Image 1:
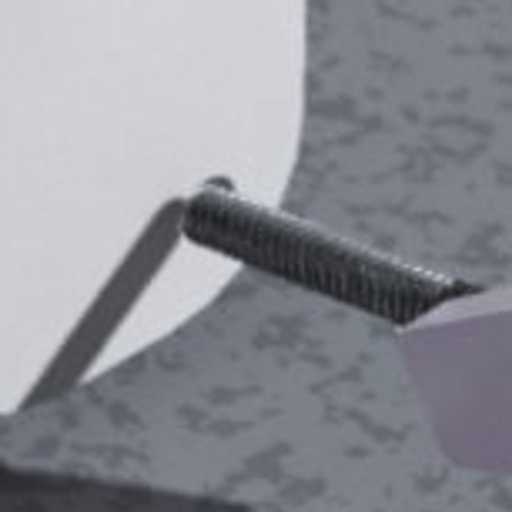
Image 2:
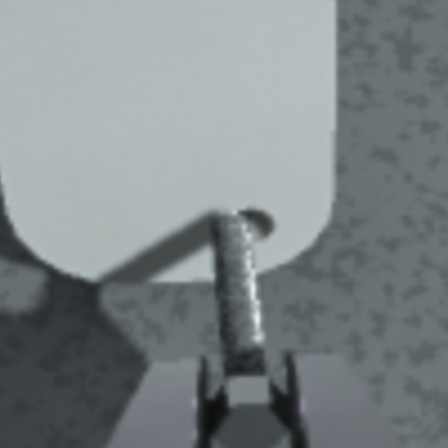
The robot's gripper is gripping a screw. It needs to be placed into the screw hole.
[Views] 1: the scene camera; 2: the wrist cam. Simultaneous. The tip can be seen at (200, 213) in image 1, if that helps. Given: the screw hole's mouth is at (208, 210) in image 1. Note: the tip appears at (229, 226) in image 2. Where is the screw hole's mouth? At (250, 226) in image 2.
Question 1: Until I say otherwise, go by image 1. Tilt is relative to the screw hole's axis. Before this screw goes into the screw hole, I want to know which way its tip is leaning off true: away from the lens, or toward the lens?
Away from the lens
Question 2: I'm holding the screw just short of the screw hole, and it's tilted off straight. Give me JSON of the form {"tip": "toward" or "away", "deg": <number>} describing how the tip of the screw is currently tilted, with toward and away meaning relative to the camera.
{"tip": "away", "deg": 5.0}
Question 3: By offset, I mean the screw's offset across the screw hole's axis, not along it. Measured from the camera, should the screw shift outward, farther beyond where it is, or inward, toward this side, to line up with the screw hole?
Outward
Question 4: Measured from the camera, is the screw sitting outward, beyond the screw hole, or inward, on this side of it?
Inward
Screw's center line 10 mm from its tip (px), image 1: (321, 260)
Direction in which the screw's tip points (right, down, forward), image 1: [-0.83, -0.32, 0.46]
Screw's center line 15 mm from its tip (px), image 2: (240, 326)
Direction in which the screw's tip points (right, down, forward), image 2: [-0.10, -0.67, 0.73]
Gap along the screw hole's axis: 1.5 mm
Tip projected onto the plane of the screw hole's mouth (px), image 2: (229, 215)
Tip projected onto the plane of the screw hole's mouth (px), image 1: (183, 202)
